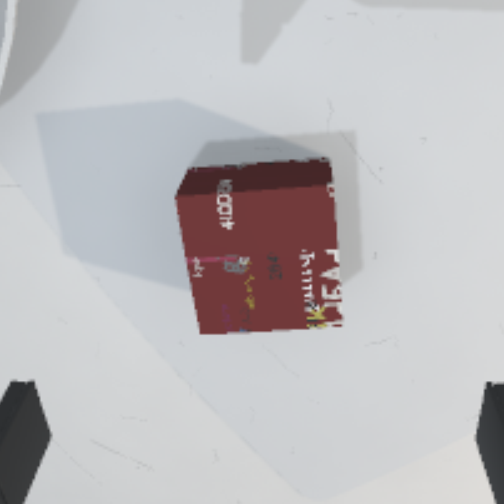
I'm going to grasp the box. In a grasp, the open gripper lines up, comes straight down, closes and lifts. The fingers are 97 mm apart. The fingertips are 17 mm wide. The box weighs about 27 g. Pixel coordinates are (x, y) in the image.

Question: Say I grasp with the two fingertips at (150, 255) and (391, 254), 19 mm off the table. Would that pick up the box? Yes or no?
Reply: Yes
